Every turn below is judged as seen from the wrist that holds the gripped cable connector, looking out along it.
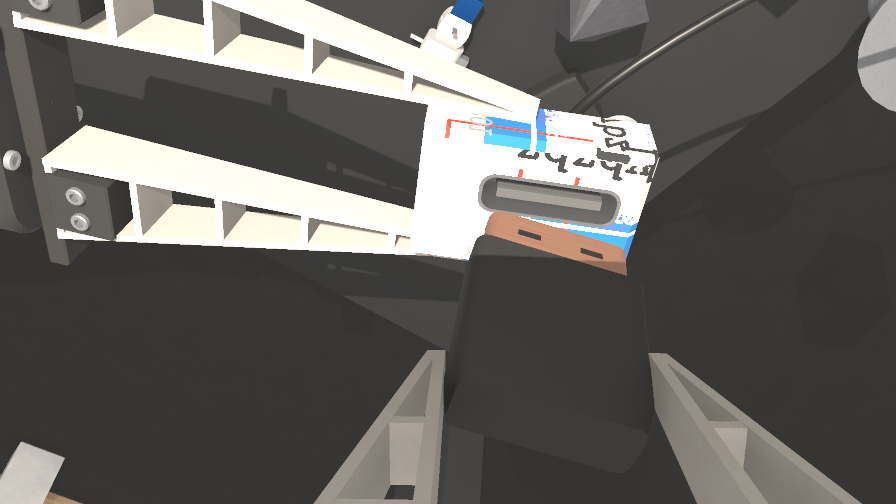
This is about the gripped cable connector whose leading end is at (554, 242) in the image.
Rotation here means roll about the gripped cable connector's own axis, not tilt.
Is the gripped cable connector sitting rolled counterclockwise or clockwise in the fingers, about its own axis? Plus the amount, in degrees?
15 degrees clockwise
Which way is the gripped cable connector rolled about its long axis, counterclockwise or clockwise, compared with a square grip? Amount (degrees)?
15 degrees clockwise
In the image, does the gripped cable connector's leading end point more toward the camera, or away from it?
away
